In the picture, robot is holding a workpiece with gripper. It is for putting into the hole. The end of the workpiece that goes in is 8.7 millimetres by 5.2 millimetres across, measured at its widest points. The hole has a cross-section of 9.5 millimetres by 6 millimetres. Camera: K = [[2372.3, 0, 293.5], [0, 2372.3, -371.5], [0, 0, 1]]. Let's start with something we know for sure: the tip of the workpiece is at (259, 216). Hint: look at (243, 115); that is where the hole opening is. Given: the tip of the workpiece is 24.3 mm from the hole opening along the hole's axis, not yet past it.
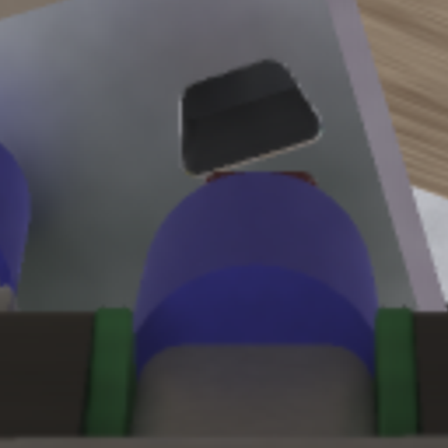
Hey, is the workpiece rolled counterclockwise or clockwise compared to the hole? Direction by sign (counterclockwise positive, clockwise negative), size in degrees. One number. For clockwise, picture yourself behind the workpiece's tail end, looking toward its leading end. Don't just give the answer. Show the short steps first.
Across its leading end, its midline runs from (183, 216) to (335, 216)
Matched to the hole, that would run from (186, 238) to (332, 194)
So it's rolled about 17° clockwise
So: -17
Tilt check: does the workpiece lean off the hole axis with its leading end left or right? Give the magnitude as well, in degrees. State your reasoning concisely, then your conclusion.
Leading end at (259, 216)
30 mm back along its center line: (256, 363)
If it were straight, that would be at (292, 404)
The difference has a component of 36.4 px left
At about 22.8 px/mm, that's 36.4 / 22.8 = 1.6 mm
Its tail end leans asin(1.6 / 30) = 3° that way, so its leading end points right
So: Right, 3°
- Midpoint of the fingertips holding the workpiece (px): (254, 344)
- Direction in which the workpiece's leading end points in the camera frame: [-0.01, 0.03, 1.00]
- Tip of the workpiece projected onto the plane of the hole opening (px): (242, 116)
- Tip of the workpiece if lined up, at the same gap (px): (261, 215)
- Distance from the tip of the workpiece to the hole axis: 0.1 mm
